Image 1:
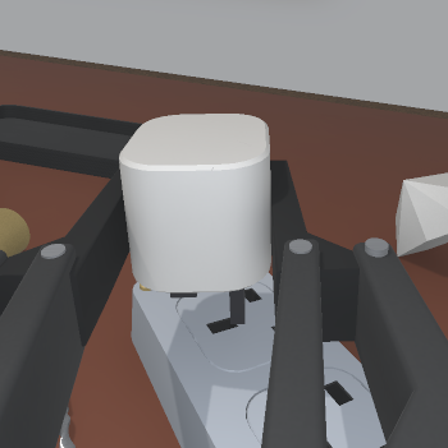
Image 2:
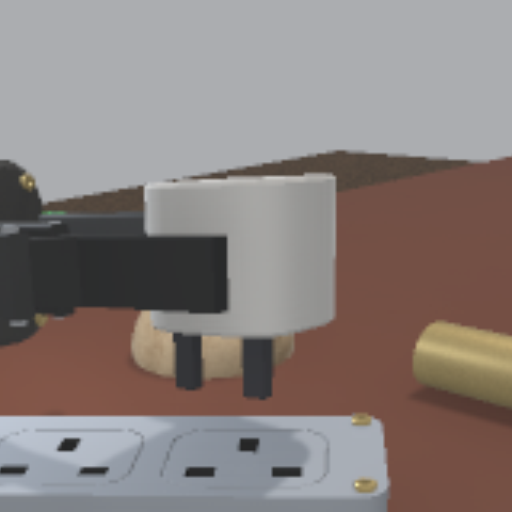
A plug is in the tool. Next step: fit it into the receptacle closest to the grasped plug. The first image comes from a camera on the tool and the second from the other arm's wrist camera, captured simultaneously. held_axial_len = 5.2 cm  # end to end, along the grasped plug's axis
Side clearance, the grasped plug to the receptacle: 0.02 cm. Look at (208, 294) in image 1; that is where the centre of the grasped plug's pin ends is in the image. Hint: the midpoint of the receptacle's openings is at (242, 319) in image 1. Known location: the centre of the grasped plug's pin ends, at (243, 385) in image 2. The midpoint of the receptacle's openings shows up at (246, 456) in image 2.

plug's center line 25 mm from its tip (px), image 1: (204, 223)

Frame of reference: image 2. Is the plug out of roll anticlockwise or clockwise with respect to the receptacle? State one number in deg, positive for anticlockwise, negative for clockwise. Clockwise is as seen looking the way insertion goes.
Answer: -30
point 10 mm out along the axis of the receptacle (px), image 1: (244, 293)
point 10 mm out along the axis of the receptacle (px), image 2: (245, 420)
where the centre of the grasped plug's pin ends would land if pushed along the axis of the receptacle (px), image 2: (245, 435)
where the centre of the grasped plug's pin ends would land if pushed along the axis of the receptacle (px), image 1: (205, 333)

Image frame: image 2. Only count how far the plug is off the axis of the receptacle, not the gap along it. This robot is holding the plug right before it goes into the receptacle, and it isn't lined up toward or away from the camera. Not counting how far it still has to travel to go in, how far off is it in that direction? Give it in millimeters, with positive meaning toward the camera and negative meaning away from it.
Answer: -14.1 mm

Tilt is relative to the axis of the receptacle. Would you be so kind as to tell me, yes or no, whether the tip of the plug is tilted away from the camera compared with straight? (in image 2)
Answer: No

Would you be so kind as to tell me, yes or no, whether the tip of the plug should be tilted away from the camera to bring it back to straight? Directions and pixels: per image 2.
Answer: Yes
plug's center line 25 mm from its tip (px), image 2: (241, 290)
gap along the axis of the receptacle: 14.5 mm
